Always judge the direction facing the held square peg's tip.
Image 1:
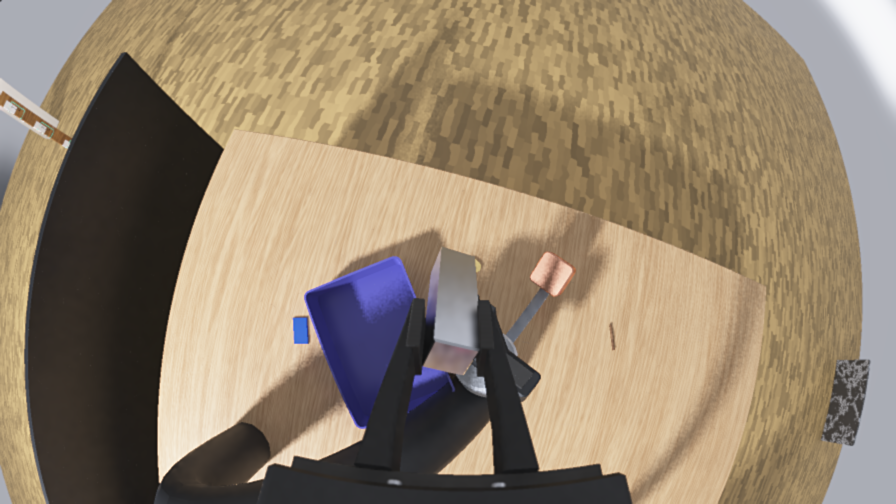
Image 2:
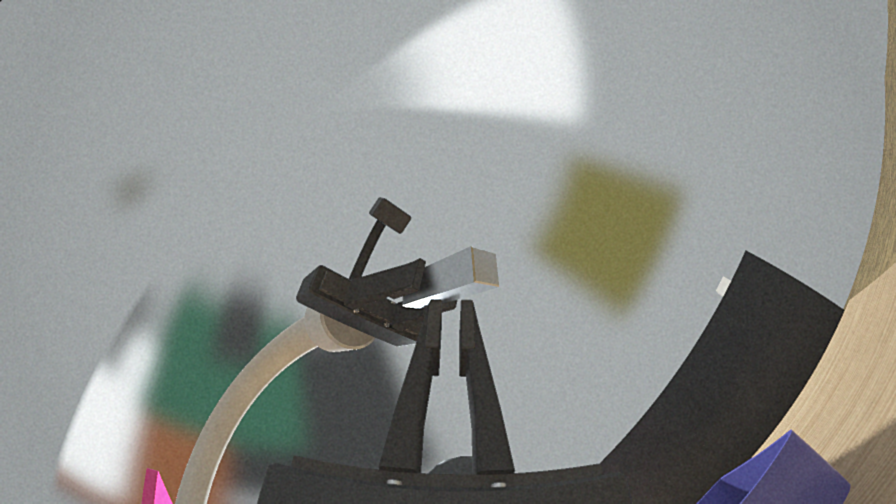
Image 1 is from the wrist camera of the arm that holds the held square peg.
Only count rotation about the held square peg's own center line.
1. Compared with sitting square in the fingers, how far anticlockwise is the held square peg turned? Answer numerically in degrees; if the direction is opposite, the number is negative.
18.0
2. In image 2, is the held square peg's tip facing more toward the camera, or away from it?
Toward
